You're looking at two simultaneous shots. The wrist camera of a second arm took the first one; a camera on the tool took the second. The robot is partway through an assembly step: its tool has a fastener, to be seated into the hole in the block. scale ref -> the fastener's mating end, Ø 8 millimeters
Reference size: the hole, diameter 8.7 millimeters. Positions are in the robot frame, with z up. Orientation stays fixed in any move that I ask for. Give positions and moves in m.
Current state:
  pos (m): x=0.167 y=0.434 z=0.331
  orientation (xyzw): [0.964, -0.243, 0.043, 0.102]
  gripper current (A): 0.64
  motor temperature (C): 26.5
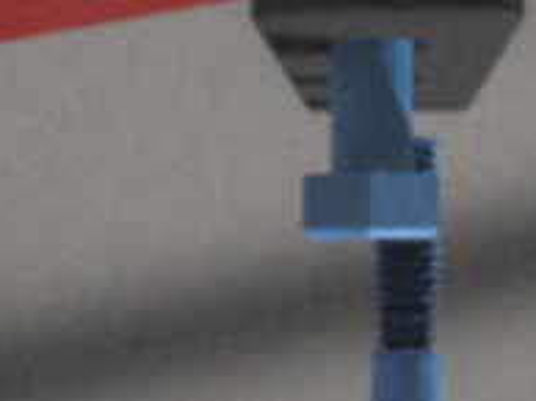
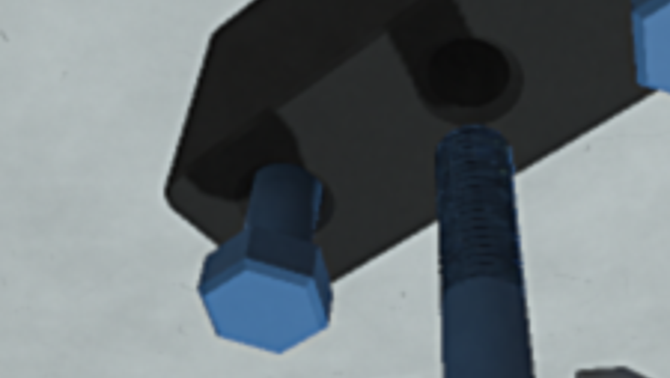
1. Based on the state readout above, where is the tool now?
x=0.167 y=0.434 z=0.331
